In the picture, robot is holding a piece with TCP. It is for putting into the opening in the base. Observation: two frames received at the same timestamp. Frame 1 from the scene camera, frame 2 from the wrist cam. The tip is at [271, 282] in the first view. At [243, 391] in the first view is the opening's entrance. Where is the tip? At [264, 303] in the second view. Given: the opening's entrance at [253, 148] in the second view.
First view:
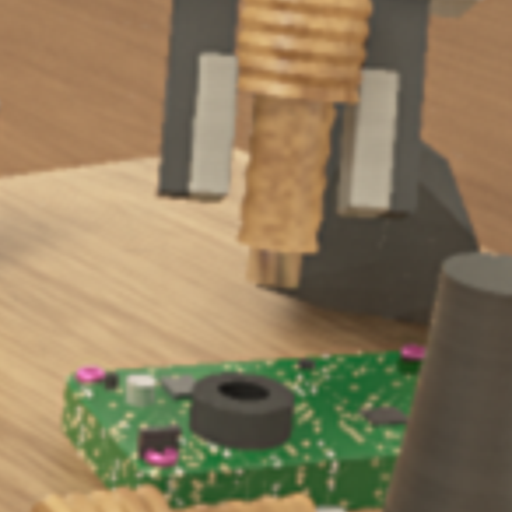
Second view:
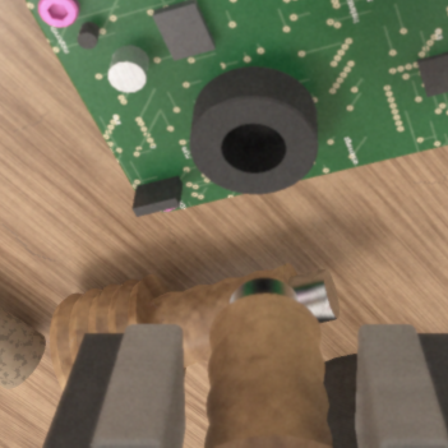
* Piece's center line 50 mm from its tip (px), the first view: [302, 40]
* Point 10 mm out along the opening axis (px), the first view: [248, 347]
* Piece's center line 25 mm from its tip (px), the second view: [267, 424]
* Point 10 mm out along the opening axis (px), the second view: [251, 188]
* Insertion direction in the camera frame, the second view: [0.02, -0.64, 0.77]
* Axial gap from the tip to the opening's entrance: 27.8 mm
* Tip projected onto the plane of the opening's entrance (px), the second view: [267, 184]
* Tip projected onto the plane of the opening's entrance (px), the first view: [258, 406]

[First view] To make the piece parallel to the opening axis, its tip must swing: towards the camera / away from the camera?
Away

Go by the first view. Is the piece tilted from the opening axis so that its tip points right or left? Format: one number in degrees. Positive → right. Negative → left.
-1

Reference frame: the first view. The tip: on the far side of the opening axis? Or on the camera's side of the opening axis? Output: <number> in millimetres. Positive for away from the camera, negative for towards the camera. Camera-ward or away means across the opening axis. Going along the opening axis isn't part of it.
-7.8

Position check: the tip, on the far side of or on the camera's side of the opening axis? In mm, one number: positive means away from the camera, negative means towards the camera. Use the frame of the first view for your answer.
-7.8
